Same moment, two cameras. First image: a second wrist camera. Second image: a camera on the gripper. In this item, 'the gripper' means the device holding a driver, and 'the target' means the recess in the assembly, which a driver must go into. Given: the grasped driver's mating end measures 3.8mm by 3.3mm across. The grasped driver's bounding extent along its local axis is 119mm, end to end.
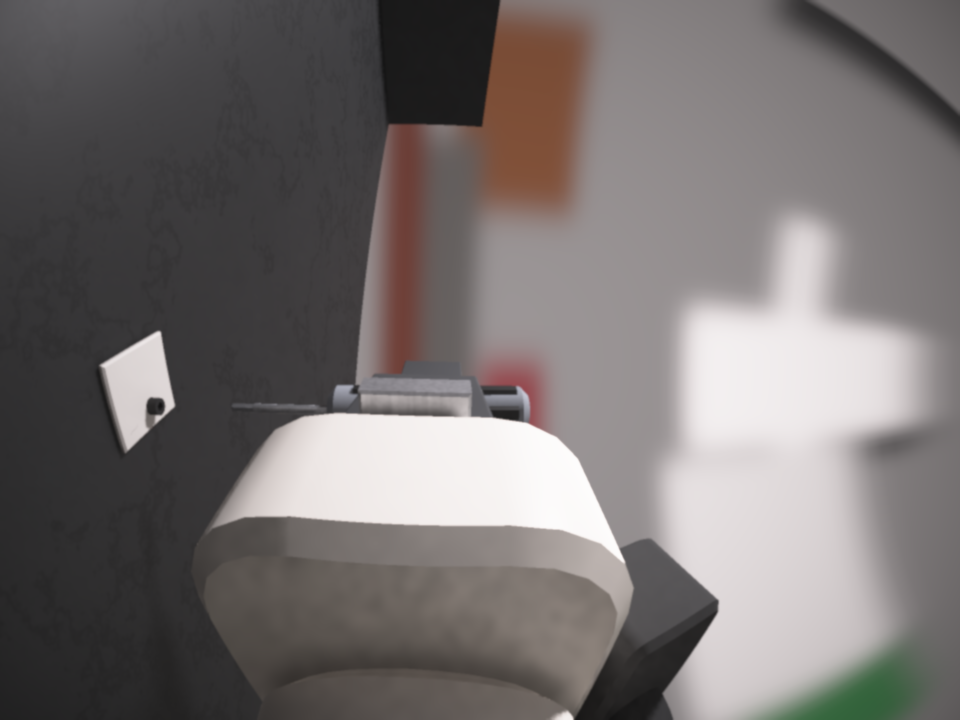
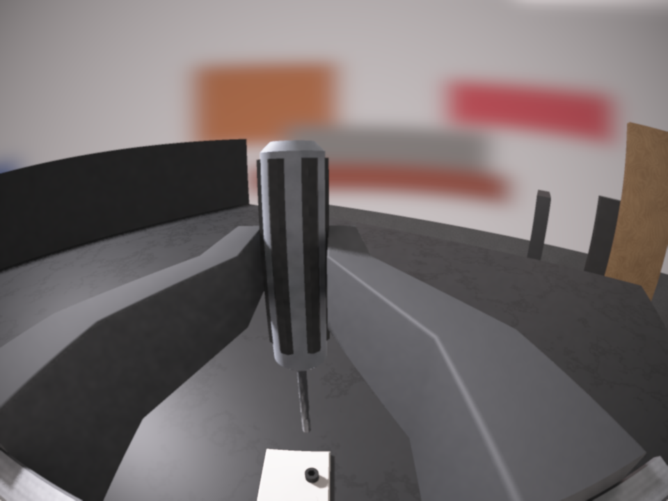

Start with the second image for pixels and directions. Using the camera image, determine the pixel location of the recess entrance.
[311, 473]
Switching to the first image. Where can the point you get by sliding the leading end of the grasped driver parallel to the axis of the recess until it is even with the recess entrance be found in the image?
[163, 402]
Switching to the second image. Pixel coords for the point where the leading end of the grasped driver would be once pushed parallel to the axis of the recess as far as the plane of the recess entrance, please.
[310, 468]
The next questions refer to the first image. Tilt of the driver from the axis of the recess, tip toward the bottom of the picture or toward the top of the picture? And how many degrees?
1° down
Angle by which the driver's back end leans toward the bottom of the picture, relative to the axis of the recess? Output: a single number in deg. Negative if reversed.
-1
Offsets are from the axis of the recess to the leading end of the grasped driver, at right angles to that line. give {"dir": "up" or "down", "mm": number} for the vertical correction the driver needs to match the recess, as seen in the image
{"dir": "down", "mm": 1.9}
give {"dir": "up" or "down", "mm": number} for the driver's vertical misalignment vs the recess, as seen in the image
{"dir": "up", "mm": 1.9}
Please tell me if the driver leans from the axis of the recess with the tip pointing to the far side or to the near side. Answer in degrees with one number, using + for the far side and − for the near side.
-2
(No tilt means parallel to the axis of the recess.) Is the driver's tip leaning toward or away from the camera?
It's leaning toward the camera.
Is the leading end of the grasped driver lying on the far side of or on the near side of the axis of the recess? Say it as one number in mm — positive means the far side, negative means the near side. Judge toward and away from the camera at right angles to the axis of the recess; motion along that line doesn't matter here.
+2.4
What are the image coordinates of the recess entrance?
[160, 406]
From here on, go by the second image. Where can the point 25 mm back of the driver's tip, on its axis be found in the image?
[303, 392]
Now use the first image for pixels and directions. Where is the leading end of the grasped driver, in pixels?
[233, 407]
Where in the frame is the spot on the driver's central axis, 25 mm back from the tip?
[288, 409]
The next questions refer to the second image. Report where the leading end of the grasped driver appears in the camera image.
[306, 430]
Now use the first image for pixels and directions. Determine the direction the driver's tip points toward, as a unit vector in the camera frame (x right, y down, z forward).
[-0.99, -0.01, -0.13]
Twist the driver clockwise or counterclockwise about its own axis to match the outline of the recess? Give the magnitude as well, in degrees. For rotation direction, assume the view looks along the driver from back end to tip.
Hard to tell from this view: probably between 18° clockwise and 20° counterclockwise. I'd look again from closer, or from another side.
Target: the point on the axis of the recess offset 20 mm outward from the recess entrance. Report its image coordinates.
[197, 409]
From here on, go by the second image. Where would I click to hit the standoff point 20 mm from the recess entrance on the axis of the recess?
[309, 454]
